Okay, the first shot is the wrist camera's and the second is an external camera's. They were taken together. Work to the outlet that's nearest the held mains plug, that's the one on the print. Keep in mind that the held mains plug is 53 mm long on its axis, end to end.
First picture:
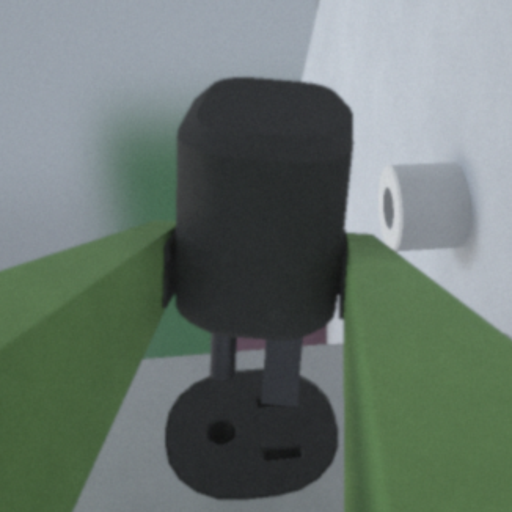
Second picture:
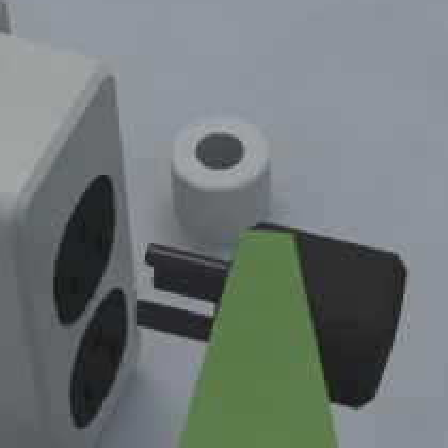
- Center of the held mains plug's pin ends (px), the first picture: [254, 377]
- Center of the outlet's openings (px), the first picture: [252, 428]
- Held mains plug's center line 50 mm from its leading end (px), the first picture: [269, 124]
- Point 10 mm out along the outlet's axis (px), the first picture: [252, 391]
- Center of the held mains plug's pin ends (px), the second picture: [146, 274]
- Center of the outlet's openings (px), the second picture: [85, 251]
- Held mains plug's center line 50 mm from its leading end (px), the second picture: [374, 330]
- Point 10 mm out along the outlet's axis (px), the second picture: [128, 264]
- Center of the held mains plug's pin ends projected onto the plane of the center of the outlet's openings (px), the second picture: [83, 255]
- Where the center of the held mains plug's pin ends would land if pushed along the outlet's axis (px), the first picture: [253, 432]

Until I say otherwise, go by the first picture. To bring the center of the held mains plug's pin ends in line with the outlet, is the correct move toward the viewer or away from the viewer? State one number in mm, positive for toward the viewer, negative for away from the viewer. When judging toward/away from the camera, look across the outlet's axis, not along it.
-1

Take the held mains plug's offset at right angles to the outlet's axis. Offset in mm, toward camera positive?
1 mm

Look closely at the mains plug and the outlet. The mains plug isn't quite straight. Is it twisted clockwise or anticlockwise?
clockwise

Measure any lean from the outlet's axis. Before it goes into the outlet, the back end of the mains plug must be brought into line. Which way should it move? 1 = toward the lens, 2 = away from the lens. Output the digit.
1

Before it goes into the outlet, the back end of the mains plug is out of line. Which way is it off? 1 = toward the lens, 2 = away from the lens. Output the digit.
2

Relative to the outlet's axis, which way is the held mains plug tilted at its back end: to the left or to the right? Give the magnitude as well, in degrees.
Right, 2 degrees

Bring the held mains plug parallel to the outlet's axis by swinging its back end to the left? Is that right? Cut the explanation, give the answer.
Yes
